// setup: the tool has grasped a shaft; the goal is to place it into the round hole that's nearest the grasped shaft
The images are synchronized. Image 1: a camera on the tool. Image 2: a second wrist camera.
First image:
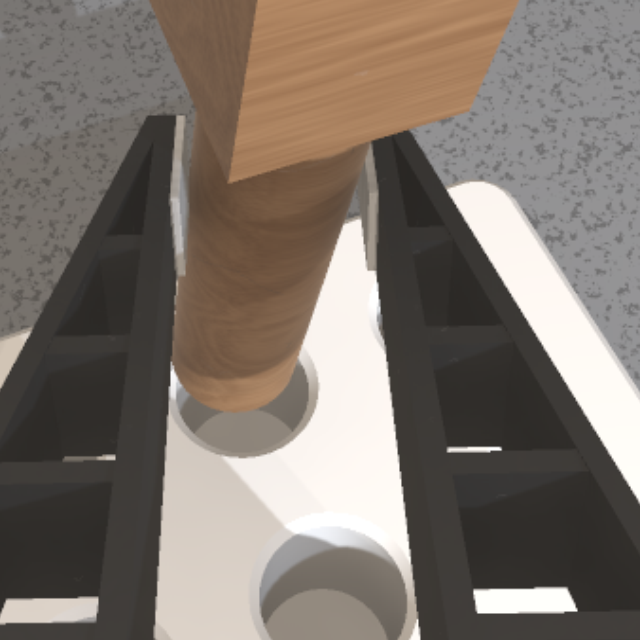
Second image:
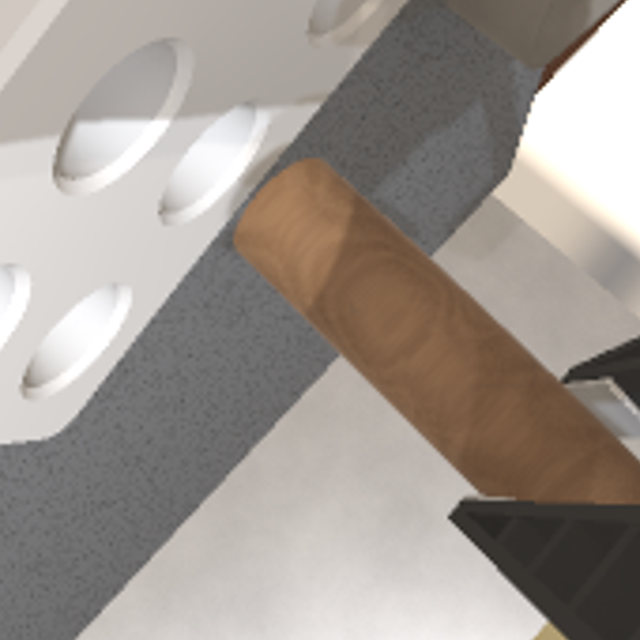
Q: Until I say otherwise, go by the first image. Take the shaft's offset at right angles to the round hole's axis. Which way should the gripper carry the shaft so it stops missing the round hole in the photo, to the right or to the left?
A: It should carry it to the right.

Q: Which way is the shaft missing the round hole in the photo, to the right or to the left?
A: It's missing it to the left.

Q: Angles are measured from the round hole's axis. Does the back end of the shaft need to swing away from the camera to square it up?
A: Yes

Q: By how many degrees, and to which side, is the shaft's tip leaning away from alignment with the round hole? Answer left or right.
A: 5 degrees, left

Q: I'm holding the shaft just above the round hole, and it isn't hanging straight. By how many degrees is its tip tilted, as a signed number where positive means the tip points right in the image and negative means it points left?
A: -5°

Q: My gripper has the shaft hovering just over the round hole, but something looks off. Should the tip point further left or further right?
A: Further right.

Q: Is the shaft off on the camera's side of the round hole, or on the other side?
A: the camera's side
